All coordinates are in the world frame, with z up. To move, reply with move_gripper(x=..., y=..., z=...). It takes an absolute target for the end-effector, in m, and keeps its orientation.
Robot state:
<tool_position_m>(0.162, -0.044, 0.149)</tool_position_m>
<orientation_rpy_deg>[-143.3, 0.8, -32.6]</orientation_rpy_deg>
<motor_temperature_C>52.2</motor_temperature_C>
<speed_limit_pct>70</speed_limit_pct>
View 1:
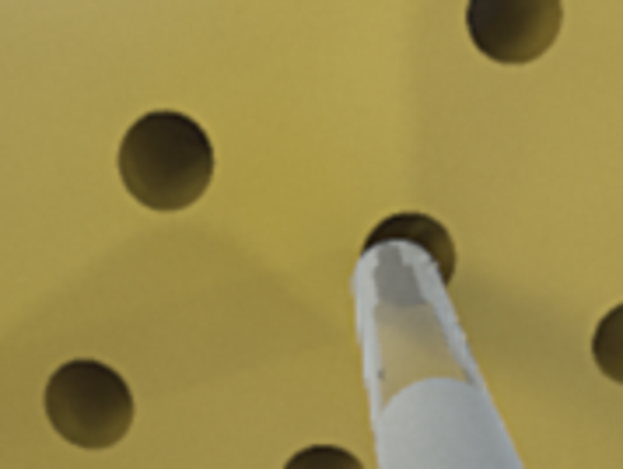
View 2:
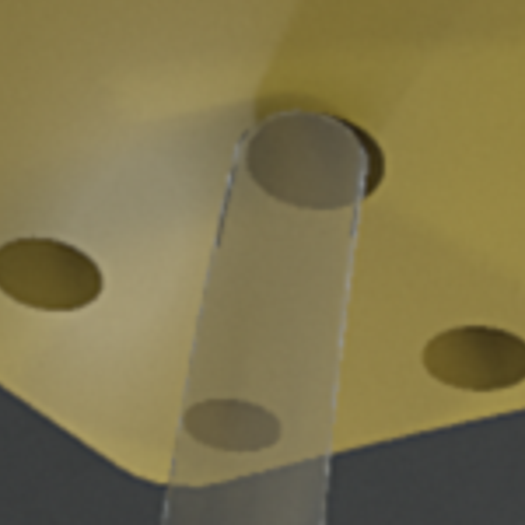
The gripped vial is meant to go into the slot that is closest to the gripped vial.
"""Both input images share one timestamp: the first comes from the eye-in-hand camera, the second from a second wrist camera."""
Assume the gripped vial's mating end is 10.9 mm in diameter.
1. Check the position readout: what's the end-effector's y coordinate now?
-0.044 m
